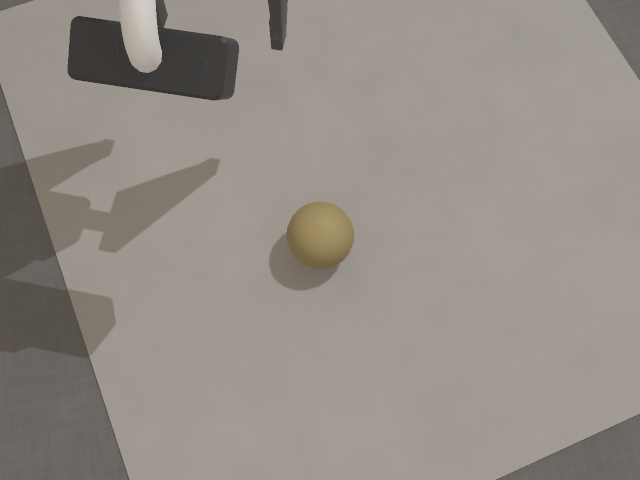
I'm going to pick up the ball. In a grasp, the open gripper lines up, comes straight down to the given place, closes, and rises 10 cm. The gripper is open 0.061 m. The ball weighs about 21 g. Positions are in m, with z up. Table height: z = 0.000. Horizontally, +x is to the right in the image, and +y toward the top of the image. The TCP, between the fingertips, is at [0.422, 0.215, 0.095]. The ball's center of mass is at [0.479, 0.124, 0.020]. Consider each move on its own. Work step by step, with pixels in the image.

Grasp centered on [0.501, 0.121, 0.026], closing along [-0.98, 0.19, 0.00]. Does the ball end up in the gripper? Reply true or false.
Open fingertips: [307, 226] and [409, 245]
Their height above the table: 0.026 m
Way in: a finger hits the ball at [305, 220].
Answer: false

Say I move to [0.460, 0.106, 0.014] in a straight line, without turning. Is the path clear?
Path of the gripper's tip: [219, 32] to [289, 266]
Height above the table: 0.095 m to 0.014 m
After 0.097 m, a finger hits the ball at [322, 215].
Answer: No

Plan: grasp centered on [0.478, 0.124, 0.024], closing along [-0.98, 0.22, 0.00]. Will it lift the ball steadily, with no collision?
Open fingertips: [268, 222] and [368, 243]
Their height above the table: 0.024 m
Way in: clear.
The fingers overlap it by 0.017 m from their tips.
Width at the pads: 0.039 m
Once gripped, the pads press on it about 10° from head-on.
Weight: about 21 g
Center of mass: [320, 235], 0.000 m horizontally from the middle of where it's gripped
The pads can hold that.
Answer: Yes.

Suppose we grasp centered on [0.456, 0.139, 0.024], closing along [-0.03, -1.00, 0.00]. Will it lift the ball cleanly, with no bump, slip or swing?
Open fingertips: [279, 256] and [284, 163]
Their height above the table: 0.024 m
Way in: clear.
The fingers overlap it by 0.001 m from their tips.
They only catch its edge, so the first finger pushes it aside.
Answer: No.

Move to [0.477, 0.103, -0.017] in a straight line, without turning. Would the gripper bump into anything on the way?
Path of the gripper's tip: [219, 32] to [316, 288]
Height above the table: 0.095 m to -0.017 m
After 0.096 m, a finger hits the ball at [327, 203].
Answer: Yes
